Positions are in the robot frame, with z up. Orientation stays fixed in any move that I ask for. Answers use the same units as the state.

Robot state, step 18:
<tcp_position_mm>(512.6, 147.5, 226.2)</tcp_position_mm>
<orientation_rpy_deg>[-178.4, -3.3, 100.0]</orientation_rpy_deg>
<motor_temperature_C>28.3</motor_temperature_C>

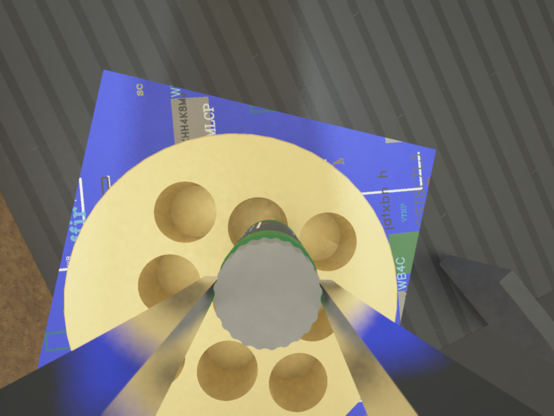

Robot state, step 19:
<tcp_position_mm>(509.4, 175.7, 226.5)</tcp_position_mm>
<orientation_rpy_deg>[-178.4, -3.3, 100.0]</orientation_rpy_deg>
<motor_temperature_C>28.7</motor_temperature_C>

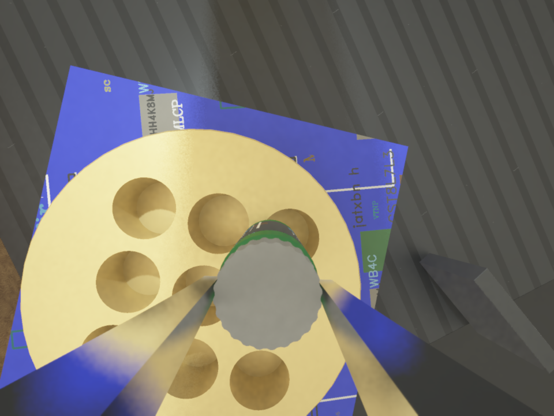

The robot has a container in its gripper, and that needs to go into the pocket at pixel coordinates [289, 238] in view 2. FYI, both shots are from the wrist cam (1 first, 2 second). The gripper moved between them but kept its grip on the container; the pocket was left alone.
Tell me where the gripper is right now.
(509.4, 175.7, 226.5)
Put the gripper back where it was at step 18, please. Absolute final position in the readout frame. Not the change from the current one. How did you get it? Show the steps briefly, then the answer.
Now at (509.4, 175.7, 226.5)
Move by (3.2, -28.2, -0.3)
x: 509.4 + 3.2 = 512.6
y: 175.7 - 28.2 = 147.5
z: 226.5 - 0.3 = 226.2
Answer: (512.6, 147.5, 226.2)
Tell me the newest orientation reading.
[-178.4, -3.3, 100.0]
